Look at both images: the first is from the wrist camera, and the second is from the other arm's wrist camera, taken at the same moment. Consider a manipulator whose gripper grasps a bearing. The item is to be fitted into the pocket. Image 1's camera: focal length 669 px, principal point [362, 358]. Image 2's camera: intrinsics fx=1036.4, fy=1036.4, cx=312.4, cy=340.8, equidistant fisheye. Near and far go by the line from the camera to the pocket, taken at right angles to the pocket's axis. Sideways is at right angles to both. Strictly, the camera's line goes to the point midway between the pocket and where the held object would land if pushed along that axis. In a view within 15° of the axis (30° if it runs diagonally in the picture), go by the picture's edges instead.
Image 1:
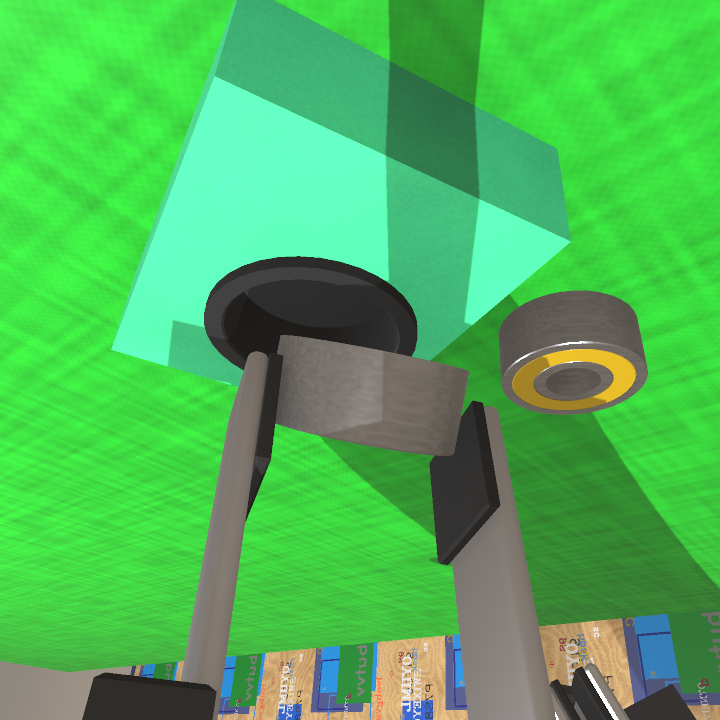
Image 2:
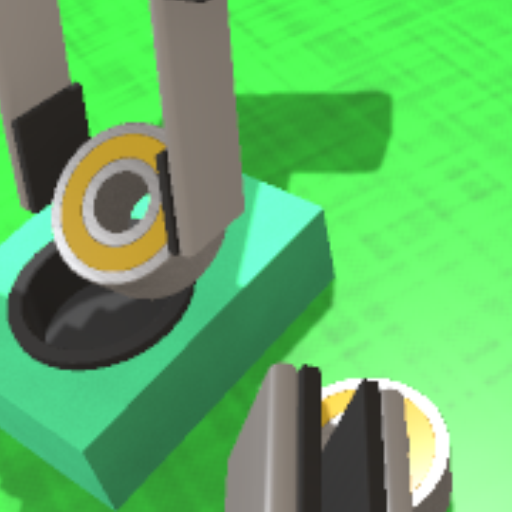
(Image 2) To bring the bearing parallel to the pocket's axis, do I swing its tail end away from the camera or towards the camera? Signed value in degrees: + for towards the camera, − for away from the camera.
-23
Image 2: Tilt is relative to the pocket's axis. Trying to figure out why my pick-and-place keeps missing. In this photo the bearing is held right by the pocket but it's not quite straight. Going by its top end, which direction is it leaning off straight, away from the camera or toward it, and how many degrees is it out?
Toward the camera, 23°
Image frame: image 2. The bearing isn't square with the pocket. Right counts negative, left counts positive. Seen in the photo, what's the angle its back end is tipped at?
22°
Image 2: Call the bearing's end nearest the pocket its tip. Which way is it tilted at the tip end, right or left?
right
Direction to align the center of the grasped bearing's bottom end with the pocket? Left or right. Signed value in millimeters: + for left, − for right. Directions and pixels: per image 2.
18.2
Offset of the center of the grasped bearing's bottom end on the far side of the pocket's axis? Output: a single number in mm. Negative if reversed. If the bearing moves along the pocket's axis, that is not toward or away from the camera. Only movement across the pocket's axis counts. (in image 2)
1.9
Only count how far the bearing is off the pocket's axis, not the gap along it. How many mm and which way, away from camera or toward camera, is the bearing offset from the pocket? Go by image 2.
1.9 mm away from the camera.
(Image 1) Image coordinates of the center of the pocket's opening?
[310, 336]
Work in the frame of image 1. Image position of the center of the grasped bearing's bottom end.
[374, 354]
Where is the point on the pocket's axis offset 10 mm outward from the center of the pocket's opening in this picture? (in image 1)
[305, 375]
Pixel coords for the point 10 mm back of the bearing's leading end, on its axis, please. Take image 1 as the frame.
[365, 404]
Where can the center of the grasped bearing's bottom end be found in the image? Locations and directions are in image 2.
[155, 220]
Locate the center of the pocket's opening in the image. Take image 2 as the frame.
[98, 286]
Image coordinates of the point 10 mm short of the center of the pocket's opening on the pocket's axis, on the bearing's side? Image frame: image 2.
[85, 257]
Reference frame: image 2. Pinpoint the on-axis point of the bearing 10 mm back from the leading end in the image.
[134, 209]
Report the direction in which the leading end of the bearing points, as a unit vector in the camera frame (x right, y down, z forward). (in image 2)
[0.34, 0.16, 0.93]
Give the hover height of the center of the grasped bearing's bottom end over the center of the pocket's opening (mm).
11.0
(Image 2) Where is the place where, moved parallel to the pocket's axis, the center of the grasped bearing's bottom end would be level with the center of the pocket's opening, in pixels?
[166, 253]
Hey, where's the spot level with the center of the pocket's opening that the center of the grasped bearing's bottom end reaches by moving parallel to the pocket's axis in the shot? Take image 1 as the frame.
[377, 309]
